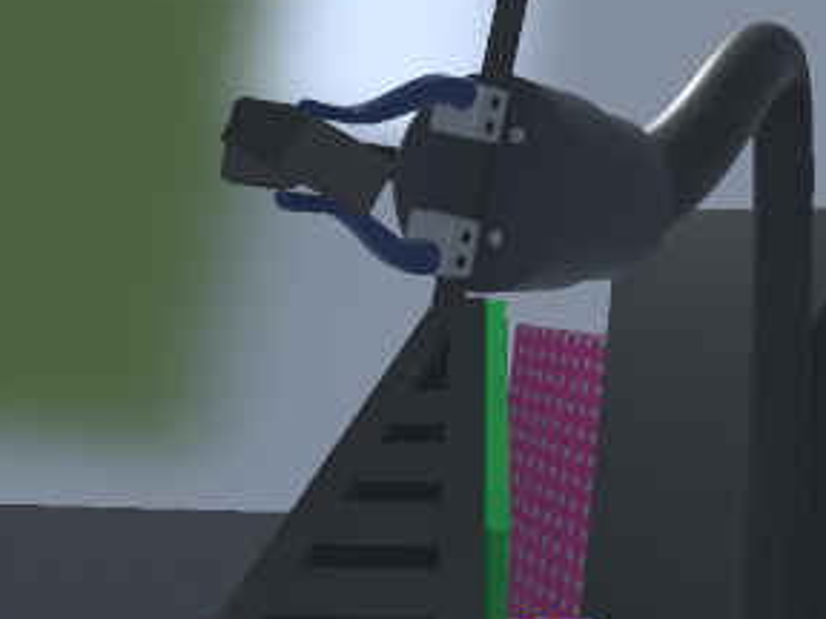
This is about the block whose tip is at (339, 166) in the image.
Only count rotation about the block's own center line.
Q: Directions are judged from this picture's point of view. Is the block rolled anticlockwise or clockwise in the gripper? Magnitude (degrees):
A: Clockwise, 18°

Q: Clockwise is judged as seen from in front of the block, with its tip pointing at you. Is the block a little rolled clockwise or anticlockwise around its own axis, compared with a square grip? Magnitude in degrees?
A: Clockwise, 18°

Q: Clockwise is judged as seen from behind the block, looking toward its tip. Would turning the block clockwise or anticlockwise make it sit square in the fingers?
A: Clockwise
